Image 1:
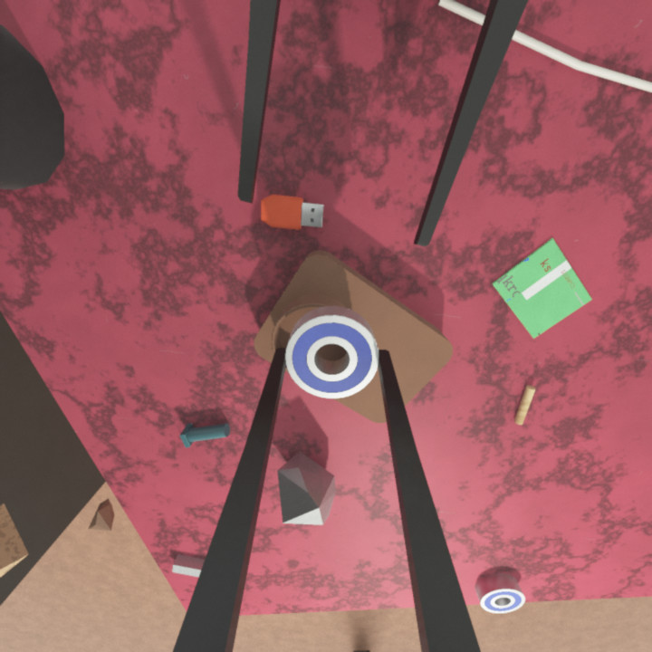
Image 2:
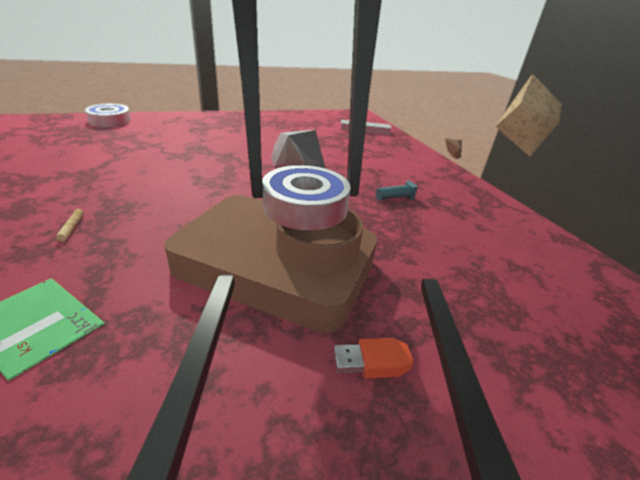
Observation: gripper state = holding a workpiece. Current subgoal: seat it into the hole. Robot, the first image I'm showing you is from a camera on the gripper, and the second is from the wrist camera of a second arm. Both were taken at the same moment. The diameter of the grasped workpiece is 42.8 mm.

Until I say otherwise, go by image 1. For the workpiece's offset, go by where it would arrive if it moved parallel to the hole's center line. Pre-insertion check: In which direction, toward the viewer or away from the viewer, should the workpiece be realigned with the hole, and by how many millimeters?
Away from the viewer, 5.8 mm

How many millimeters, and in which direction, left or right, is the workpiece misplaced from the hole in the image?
9.3 mm, right

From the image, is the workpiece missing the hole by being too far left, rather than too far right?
No
